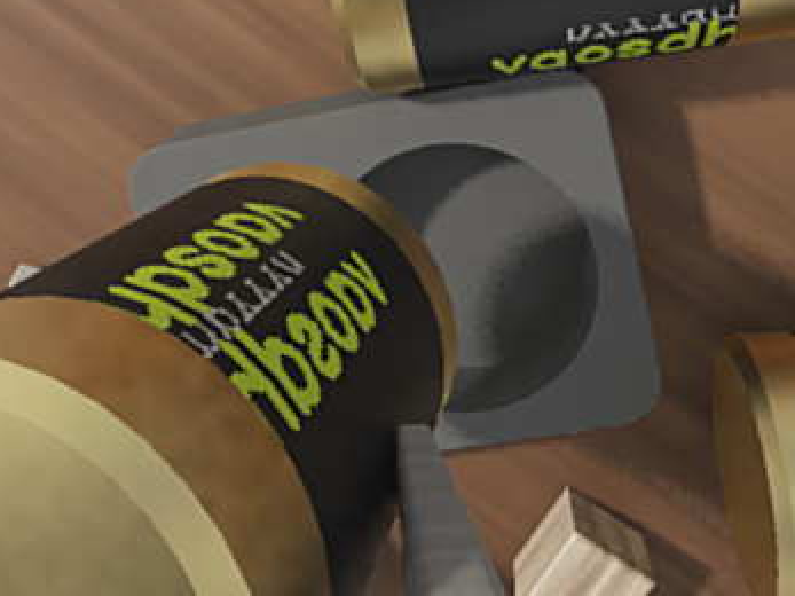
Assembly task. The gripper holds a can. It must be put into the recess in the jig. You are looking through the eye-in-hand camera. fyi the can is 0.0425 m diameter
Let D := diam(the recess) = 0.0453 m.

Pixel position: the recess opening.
[455, 280]

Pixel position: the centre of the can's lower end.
[295, 322]

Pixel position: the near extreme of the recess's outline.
[487, 147]

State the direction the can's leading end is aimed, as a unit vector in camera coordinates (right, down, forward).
[0.29, -0.09, 0.95]

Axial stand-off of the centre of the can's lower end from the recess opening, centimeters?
3.6 cm

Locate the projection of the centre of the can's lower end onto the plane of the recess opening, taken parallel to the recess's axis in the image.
[333, 235]

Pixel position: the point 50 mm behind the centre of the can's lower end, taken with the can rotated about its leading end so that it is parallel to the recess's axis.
[189, 566]

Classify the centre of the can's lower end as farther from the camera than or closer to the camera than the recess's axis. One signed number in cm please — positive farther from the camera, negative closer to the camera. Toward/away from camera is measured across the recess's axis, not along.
-0.2

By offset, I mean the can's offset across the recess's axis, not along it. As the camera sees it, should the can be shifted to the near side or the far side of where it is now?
the far side

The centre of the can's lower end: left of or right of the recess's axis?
left

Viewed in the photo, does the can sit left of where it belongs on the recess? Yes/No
Yes

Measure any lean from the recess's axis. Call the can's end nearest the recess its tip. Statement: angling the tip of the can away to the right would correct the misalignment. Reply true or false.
false
